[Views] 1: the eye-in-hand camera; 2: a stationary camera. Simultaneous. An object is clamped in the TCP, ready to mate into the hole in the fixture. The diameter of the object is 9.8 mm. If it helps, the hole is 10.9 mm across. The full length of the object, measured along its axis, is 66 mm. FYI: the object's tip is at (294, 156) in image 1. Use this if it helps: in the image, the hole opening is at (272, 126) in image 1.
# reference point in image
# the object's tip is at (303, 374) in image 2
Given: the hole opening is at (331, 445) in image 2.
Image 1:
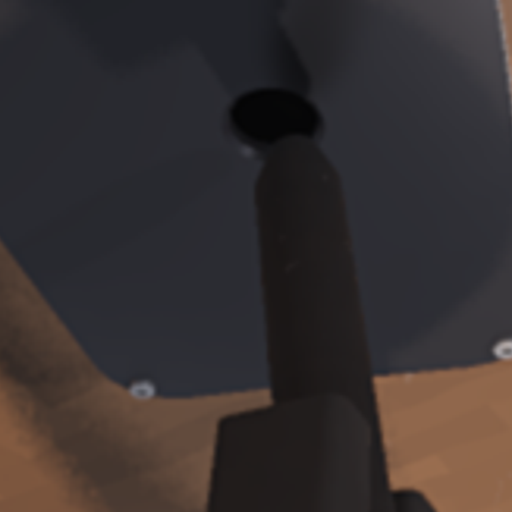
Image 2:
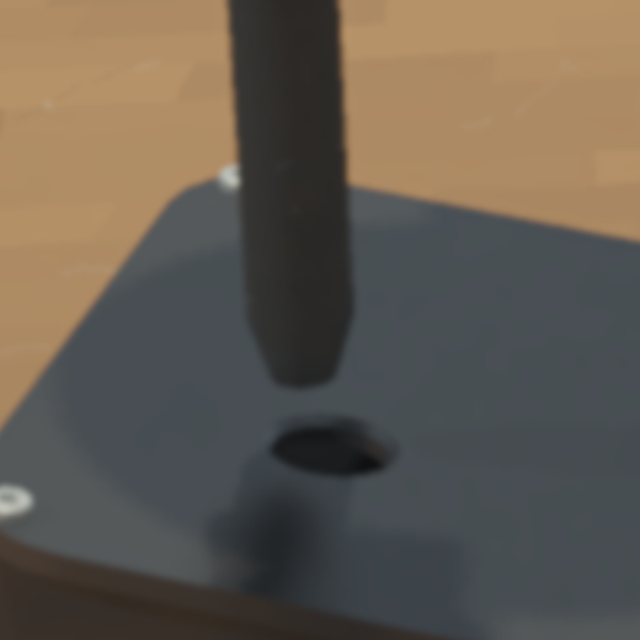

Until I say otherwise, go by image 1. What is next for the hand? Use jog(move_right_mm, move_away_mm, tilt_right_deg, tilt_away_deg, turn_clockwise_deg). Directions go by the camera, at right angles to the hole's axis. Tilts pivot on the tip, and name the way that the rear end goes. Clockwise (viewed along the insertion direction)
jog(-2.8, 1.6, -7, 5, 0)
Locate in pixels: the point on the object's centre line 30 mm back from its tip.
(318, 354)
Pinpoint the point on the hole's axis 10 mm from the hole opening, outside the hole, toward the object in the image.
(267, 184)
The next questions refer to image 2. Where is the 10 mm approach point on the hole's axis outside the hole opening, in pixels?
(343, 344)
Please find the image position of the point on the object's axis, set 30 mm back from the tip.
(286, 56)
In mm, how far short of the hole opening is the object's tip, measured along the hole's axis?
6.7 mm
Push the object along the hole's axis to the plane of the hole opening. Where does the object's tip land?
(296, 441)
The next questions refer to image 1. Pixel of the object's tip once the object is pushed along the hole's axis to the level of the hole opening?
(297, 118)
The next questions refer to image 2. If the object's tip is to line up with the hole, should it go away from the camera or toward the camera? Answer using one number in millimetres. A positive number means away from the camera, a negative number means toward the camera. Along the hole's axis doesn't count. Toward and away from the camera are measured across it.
-0.1
